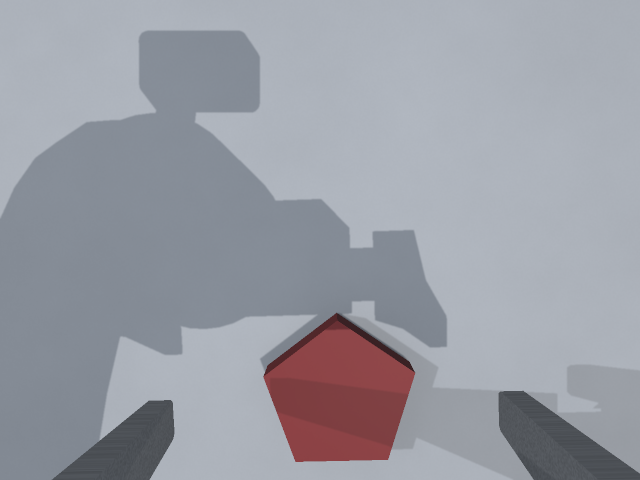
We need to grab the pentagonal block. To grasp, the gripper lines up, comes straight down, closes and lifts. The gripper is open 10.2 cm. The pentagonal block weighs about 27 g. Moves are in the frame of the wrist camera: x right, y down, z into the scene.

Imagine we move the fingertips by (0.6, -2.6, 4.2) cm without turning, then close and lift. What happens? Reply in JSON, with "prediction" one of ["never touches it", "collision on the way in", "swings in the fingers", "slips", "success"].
{"prediction": "slips"}

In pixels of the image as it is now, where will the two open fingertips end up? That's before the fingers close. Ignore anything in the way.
(221, 314) and (472, 306)

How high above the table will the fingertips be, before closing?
0.4 cm
